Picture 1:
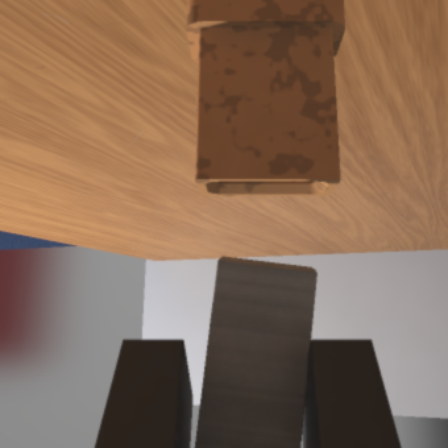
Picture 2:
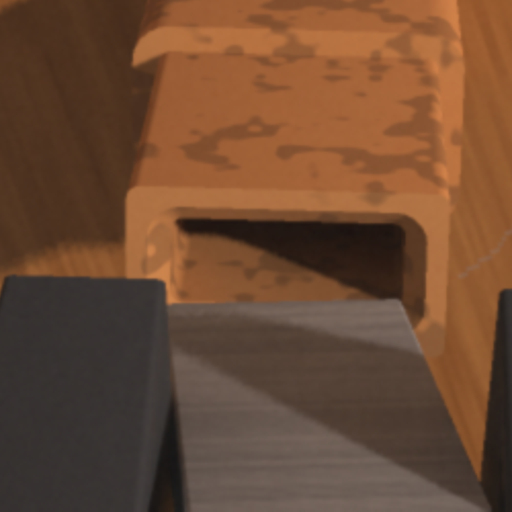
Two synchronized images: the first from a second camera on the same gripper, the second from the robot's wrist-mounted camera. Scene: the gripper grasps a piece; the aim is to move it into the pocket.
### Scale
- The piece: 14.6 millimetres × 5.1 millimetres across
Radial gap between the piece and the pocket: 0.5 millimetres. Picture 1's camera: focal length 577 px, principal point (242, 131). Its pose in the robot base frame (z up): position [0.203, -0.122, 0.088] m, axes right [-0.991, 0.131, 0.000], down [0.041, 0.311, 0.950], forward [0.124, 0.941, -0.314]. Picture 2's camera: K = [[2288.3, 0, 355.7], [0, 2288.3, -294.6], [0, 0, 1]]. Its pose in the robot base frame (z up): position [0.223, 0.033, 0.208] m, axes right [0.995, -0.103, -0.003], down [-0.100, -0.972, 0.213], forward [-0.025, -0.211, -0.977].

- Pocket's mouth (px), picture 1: (266, 188)
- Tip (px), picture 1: (267, 262)
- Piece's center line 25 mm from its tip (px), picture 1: (247, 440)
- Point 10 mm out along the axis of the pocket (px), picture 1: (267, 254)
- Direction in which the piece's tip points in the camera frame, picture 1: [0.12, -0.98, 0.16]
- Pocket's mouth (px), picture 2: (286, 272)
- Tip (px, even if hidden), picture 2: (281, 339)
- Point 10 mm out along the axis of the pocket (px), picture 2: (281, 346)
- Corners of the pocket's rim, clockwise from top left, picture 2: (169, 226), (406, 233), (403, 317), (168, 311)
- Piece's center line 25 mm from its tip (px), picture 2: (324, 505)
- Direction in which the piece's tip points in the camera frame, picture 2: [-0.12, -0.06, 0.99]
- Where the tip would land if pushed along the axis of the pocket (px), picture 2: (286, 258)
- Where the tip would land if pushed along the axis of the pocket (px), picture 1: (266, 189)
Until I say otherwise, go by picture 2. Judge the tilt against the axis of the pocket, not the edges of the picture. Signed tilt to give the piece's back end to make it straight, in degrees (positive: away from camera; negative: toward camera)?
+9°
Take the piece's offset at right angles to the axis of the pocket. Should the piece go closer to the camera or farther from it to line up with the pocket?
Farther
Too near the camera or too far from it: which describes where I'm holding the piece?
Too near the camera.
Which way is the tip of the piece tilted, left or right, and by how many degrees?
Left, 6 degrees
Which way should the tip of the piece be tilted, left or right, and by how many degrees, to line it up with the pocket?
Right, 6 degrees
